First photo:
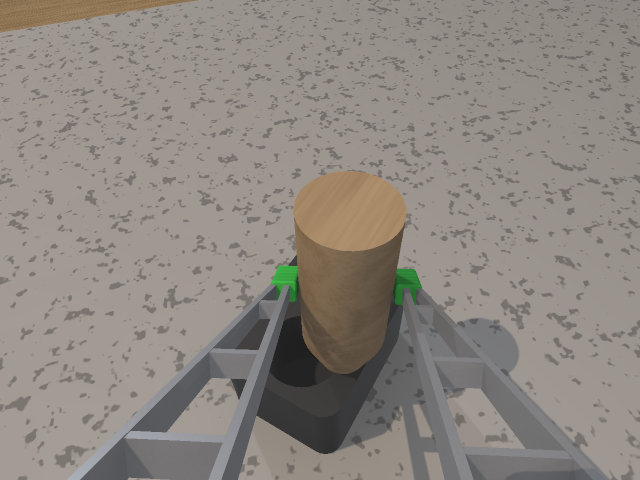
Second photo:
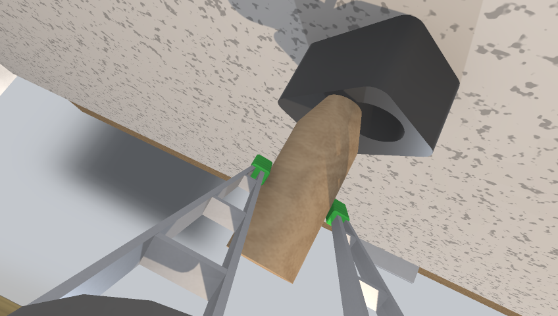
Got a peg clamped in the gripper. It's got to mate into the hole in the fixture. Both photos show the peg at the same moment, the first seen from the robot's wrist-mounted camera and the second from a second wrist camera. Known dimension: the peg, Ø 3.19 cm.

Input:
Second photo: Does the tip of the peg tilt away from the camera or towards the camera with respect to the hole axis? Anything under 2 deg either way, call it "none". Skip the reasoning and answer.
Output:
none

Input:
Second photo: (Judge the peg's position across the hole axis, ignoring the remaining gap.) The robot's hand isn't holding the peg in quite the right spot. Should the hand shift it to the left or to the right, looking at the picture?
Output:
It should shift it to the right.

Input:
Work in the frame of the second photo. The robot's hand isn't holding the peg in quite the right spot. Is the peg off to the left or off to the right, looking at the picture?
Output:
It's off to the left.

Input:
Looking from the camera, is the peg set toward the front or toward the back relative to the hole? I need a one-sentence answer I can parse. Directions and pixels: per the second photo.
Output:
It is set toward the front.

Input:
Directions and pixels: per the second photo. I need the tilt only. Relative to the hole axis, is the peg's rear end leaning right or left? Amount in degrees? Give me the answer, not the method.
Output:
left, 1 deg
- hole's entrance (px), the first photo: [303, 349]
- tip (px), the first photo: [342, 352]
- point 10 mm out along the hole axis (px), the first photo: [301, 337]
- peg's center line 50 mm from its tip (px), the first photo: [346, 279]
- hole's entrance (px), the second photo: [371, 123]
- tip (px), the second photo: [343, 107]
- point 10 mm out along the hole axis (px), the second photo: [363, 139]
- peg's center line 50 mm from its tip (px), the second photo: [296, 195]
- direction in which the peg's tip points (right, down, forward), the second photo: [0.47, -0.83, 0.30]
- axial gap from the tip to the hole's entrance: 1.5 mm
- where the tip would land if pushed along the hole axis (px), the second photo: [344, 104]
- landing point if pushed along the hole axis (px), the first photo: [342, 354]

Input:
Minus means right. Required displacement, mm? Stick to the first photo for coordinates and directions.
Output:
16.3 mm

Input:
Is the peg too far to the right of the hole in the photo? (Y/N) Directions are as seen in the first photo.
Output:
Y
